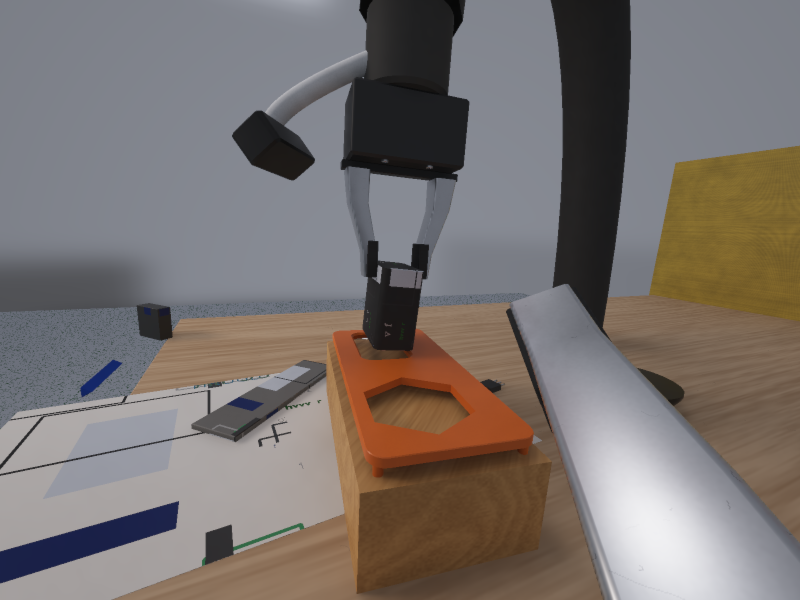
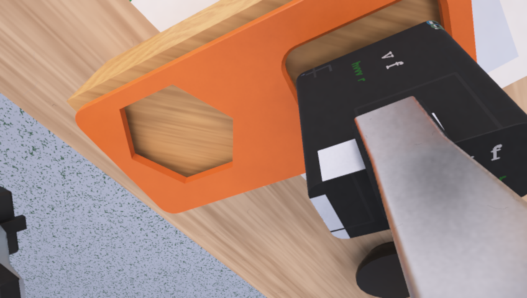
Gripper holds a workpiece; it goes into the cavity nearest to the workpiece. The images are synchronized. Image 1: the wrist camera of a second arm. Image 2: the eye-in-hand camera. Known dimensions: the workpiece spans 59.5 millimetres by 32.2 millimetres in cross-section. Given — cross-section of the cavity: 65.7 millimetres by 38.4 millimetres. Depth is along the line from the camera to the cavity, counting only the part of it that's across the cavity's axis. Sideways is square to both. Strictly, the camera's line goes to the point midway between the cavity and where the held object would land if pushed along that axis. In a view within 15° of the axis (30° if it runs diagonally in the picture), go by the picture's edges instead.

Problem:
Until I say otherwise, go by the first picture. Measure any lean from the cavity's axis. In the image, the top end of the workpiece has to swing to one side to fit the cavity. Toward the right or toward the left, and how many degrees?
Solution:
Toward the left, 4°
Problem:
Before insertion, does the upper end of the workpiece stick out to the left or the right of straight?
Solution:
right
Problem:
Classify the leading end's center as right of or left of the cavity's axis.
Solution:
Right
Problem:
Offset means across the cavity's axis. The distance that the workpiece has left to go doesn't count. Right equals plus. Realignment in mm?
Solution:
-4.8 mm
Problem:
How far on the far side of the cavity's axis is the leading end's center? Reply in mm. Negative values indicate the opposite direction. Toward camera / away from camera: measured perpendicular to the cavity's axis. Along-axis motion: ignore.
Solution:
0.6
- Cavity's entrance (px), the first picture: (379, 344)
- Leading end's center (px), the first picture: (385, 338)
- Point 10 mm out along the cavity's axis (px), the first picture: (380, 332)
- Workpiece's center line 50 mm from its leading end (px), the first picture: (393, 280)
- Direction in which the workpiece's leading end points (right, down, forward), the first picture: [-0.13, 0.97, 0.19]
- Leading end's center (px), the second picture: (370, 79)
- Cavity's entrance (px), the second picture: (366, 64)
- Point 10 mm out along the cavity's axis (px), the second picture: (371, 75)
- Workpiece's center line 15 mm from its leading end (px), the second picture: (378, 99)
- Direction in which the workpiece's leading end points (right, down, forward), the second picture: [0.02, -0.68, 0.73]
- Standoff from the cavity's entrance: 5.2 mm
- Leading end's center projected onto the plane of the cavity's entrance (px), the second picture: (367, 74)
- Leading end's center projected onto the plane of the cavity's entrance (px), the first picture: (385, 344)
